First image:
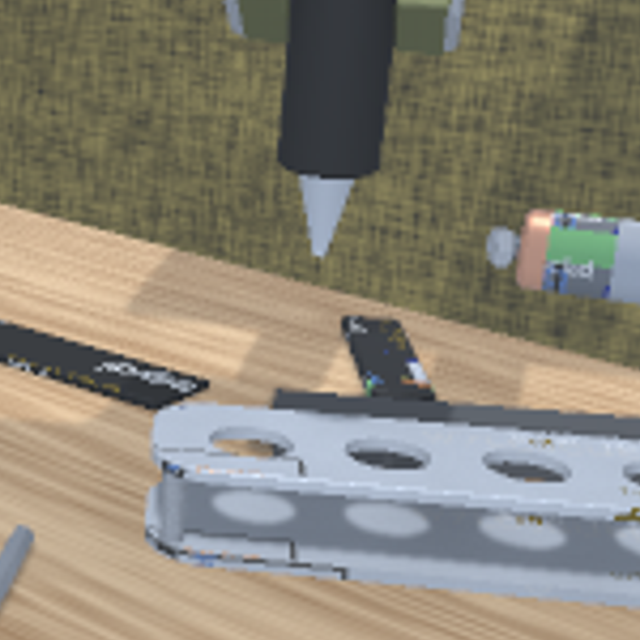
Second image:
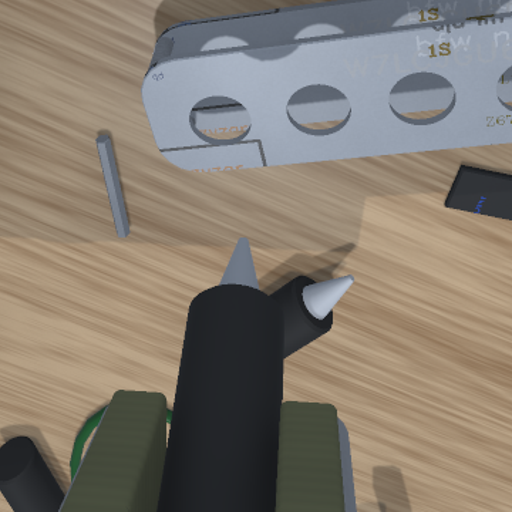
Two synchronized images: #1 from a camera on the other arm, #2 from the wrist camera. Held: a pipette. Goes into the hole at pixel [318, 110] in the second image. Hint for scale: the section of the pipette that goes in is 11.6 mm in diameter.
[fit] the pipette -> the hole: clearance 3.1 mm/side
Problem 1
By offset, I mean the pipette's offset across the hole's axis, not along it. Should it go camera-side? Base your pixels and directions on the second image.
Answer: Yes.
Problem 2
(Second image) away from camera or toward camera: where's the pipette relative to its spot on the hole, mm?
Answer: away from camera, 5.9 mm
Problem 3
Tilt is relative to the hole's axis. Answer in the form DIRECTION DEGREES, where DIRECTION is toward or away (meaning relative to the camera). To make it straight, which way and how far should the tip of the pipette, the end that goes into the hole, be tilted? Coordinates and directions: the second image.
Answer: away 3
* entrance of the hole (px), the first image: (387, 453)
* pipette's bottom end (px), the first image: (318, 255)
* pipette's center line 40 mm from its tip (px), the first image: (338, 57)
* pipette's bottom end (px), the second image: (243, 240)
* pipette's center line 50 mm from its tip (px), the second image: (220, 484)
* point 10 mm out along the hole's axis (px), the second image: (319, 134)
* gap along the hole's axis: 41.8 mm
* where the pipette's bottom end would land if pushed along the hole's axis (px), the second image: (254, 124)
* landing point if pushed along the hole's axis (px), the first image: (298, 449)
